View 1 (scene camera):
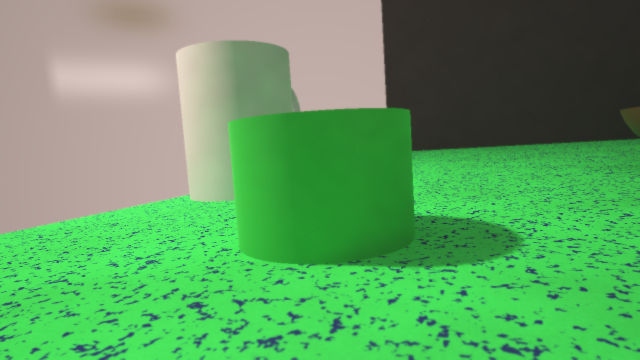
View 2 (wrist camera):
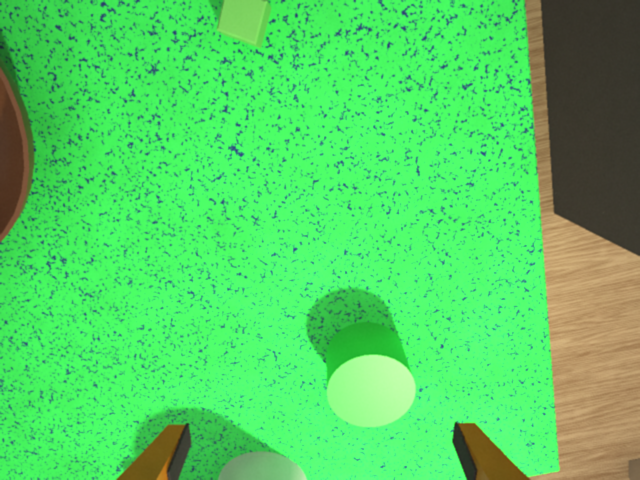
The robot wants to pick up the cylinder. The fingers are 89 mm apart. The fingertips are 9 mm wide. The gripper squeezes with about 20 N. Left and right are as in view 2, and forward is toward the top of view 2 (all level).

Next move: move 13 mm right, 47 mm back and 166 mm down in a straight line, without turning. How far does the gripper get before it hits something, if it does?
All the way
